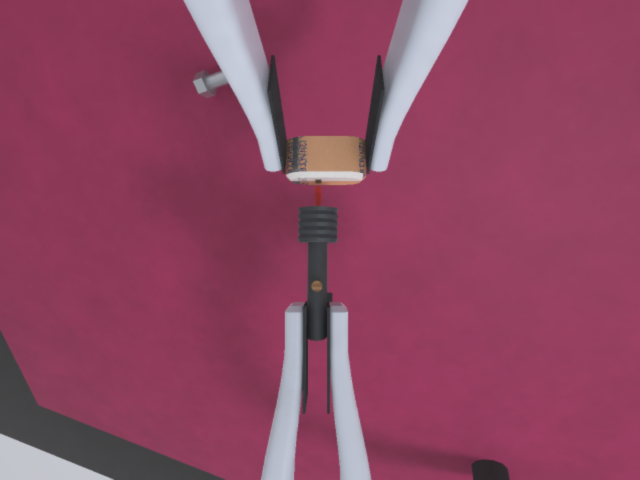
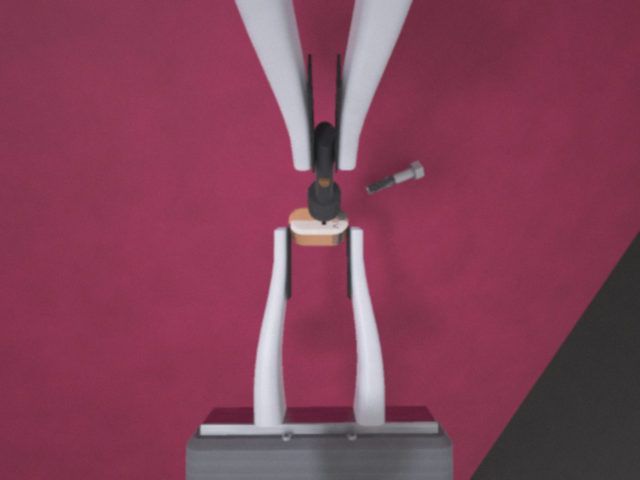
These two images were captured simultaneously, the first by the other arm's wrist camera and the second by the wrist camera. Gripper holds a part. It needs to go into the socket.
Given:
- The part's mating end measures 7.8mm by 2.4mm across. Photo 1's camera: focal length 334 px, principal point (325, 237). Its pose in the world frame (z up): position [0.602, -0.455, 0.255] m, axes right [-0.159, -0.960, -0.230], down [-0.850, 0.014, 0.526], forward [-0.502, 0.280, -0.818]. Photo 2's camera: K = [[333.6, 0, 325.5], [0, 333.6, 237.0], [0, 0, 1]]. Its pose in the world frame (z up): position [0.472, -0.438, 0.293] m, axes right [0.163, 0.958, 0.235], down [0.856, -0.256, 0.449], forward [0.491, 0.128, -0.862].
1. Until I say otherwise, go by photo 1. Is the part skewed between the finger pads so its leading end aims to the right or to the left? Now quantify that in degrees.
1 degree right
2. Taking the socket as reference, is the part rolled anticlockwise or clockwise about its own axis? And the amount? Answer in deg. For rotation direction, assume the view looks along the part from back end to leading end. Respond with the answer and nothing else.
0 degrees
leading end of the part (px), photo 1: (318, 187)
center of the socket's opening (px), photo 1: (318, 181)
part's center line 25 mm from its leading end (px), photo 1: (317, 247)
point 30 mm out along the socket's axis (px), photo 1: (318, 253)
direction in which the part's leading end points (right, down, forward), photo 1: [0.01, -1.00, 0.05]
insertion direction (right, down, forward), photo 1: [0.00, -1.00, 0.05]
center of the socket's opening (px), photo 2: (324, 218)
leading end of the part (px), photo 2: (324, 215)
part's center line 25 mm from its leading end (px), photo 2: (324, 189)
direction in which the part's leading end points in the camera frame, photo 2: [-0.01, 0.45, 0.89]
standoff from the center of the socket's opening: 2.5 mm
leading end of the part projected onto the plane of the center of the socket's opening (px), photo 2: (324, 218)
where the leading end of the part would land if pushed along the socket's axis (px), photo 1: (318, 181)
